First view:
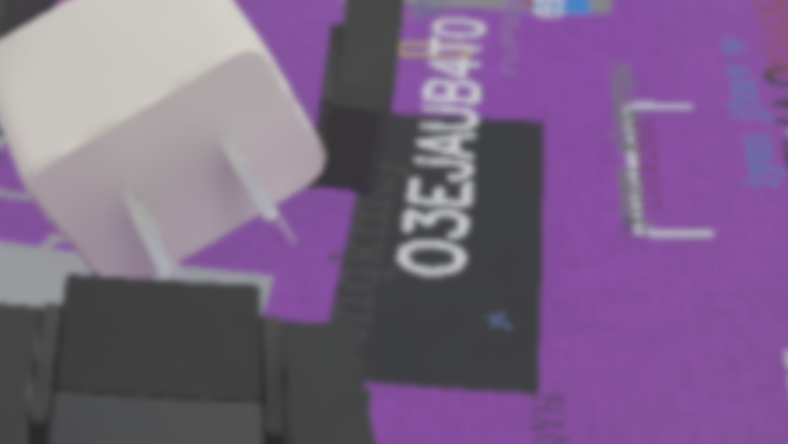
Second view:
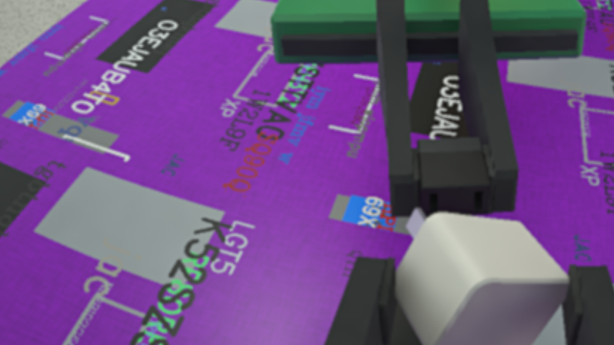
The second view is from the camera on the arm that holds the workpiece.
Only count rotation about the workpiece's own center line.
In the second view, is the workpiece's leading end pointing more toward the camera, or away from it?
away
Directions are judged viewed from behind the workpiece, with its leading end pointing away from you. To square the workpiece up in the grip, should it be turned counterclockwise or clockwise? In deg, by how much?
29° counterclockwise
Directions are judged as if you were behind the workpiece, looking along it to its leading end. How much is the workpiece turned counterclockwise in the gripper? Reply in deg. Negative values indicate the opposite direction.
-29
